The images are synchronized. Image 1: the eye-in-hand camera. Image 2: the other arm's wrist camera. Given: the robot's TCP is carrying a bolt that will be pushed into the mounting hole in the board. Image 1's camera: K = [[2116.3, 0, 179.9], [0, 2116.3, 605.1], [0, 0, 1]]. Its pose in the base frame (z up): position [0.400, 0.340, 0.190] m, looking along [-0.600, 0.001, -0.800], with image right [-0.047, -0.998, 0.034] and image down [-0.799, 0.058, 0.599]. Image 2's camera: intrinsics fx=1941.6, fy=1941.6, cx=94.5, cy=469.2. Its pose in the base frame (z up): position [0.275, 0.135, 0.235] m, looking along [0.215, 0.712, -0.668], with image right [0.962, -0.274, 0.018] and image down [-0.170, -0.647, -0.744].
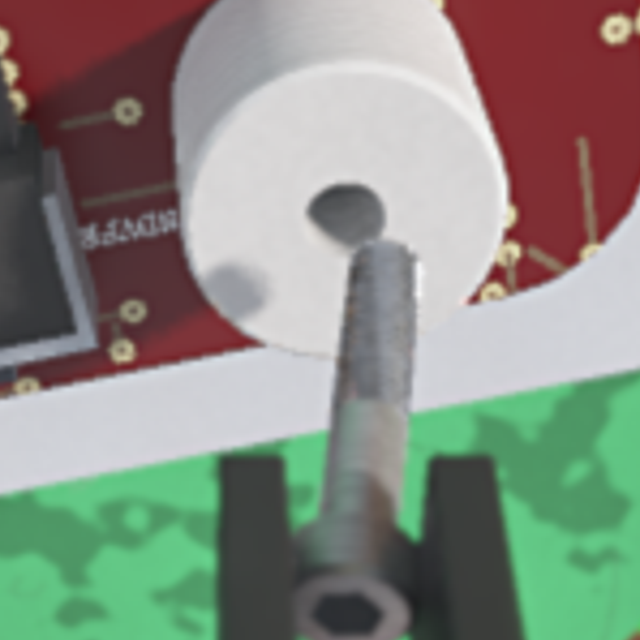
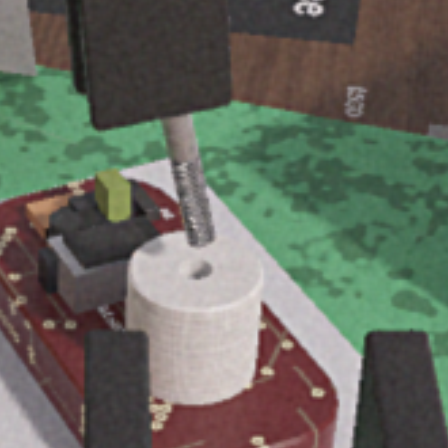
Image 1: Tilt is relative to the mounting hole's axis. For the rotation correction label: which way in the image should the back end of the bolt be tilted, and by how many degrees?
Right, 12.1°

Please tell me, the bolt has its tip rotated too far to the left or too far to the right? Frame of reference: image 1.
Too far to the right.

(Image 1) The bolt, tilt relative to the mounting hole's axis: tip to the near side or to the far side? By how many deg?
near side, 9.0°

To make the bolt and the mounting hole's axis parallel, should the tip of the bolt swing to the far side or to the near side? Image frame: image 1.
far side
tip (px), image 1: (385, 266)
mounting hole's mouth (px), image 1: (345, 220)
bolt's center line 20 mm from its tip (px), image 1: (355, 540)
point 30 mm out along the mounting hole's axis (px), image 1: (411, 532)
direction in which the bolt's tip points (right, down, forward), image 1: [0.13, -0.74, 0.66]
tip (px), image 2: (201, 240)
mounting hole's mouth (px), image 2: (195, 268)
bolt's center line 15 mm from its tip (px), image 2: (179, 136)
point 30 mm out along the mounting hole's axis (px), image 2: (208, 67)
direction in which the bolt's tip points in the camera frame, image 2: [0.22, 0.80, 0.56]
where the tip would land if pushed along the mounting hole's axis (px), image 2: (199, 275)
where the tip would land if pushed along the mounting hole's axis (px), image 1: (374, 218)
